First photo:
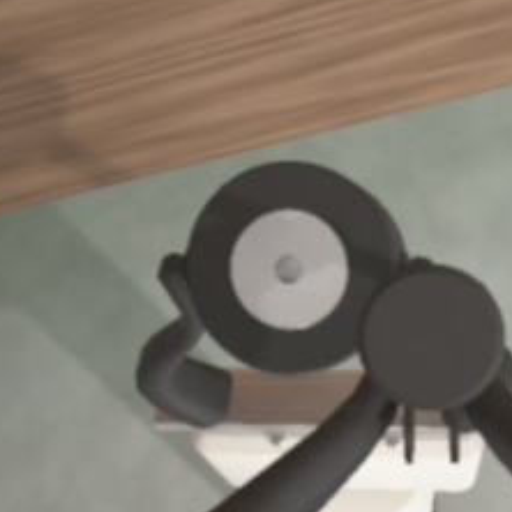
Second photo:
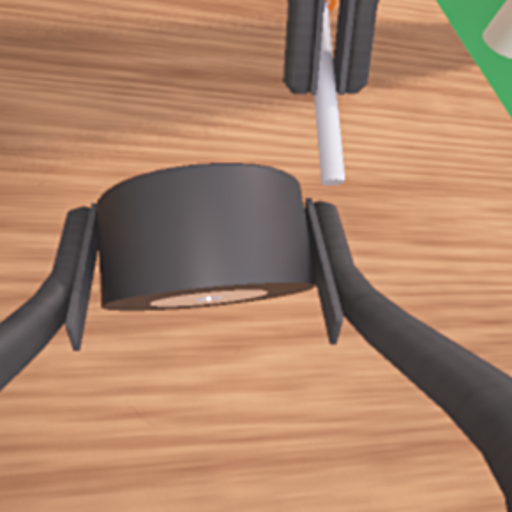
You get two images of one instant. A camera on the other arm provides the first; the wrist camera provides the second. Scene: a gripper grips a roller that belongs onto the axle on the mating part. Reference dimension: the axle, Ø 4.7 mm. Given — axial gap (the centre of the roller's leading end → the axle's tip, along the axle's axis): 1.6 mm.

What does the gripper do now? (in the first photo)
Tilt the roller's back end 4.1° left, pivoting on its leading end. Shift the roller 28 mm right and 4 mm toward the bottom of the picture. Then slide it straight on.
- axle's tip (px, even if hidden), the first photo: x=430, y=288
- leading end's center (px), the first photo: x=288, y=269
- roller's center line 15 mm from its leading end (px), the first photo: x=307, y=268
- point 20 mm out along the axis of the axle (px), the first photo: x=430, y=284
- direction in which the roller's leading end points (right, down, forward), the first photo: [-0.09, 0.07, -0.99]
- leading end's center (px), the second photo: x=199, y=196
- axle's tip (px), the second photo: x=332, y=182
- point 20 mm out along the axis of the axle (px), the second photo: x=341, y=278
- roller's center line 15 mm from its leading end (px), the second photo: x=205, y=266
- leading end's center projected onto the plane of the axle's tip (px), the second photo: x=198, y=189
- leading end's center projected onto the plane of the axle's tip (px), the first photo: x=286, y=269
